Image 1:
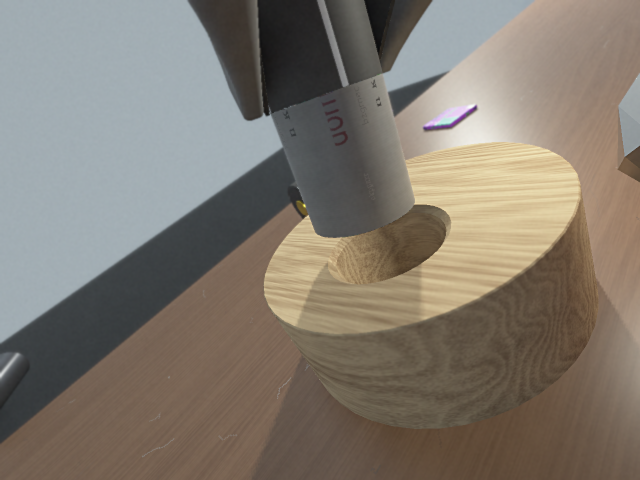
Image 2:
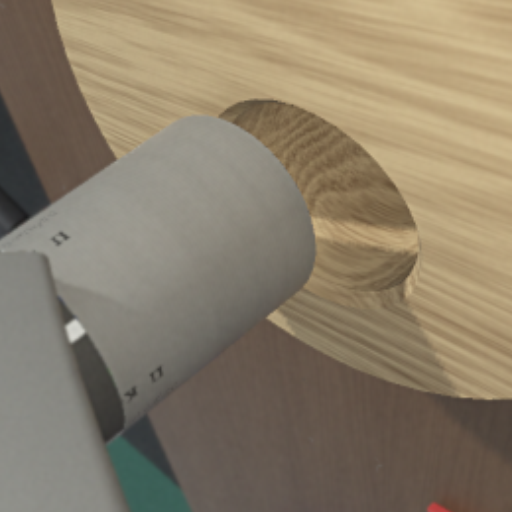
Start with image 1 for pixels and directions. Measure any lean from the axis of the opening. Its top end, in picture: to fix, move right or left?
left

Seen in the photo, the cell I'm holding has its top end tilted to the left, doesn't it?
No

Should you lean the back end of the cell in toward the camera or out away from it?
toward

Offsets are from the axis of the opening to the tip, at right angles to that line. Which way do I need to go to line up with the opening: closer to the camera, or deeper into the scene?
Closer to the camera.

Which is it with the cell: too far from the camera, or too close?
Too far from the camera, 7.4 mm.

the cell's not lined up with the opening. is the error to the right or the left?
to the left
